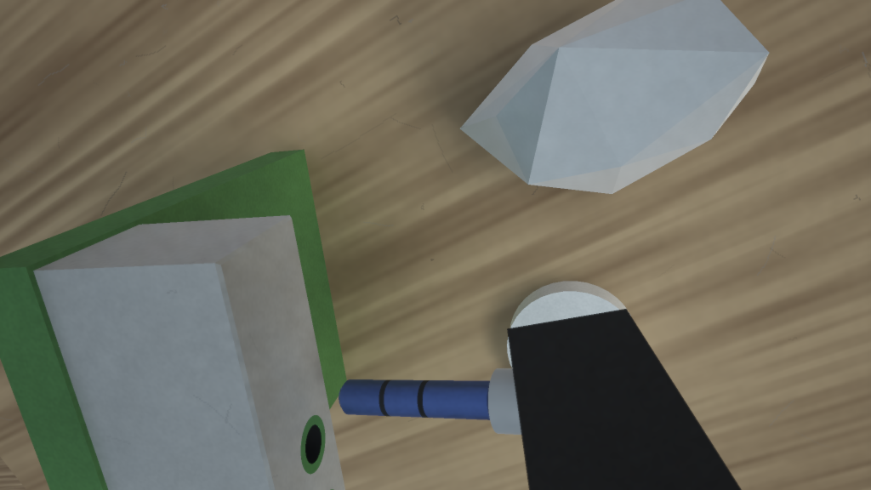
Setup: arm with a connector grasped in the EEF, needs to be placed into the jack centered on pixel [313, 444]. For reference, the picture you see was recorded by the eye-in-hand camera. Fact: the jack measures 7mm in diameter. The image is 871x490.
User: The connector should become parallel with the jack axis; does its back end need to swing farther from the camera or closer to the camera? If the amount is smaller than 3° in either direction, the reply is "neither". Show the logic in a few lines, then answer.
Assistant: If it were straight, the connector would be seen about 68° from end-on
It's seen about 57° from end-on
Its back end leans 68 - 57 = 11° closer to the camera, so its tip points farther from the camera
=> farther

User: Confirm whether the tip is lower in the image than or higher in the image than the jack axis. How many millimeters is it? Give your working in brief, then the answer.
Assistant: Tip at [345, 396], jack at [313, 444]
Gap along the axis ≈ 6.1 mm
Pushed straight in, it lands at [315, 396]
Its miss has a component of 47.9 px up in the image
Scale that way ≈ 5.58 px/mm
Offset = 47.9 / 5.58 = 8.6 mm
=> higher, 8.6 mm
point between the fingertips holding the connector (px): [577, 395]
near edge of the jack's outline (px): [305, 444]
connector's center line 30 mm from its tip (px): [498, 400]
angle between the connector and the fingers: 72°
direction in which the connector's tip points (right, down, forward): [-0.91, 0.08, 0.41]
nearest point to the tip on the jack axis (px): [344, 445]
